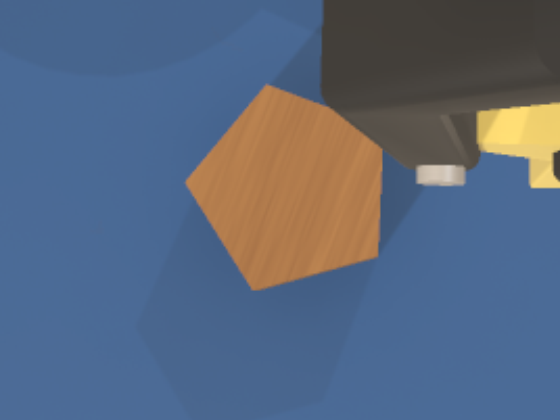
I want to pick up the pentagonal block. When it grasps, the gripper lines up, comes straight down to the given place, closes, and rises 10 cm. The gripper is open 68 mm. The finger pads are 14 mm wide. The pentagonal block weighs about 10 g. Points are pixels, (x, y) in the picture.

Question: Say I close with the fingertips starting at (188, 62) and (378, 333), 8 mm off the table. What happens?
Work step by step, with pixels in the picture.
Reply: Way in: clear.
The fingers overlap it by 8 mm from their tips.
Width at the pads: 38 mm
Once gripped, the pads press on it about 20° from head-on.
Weight: about 10 g
Center of mass: (296, 190), 3 mm horizontally from the middle of where it's gripped
The pads can hold that.
Answer: It's held firmly, and lifts cleanly.
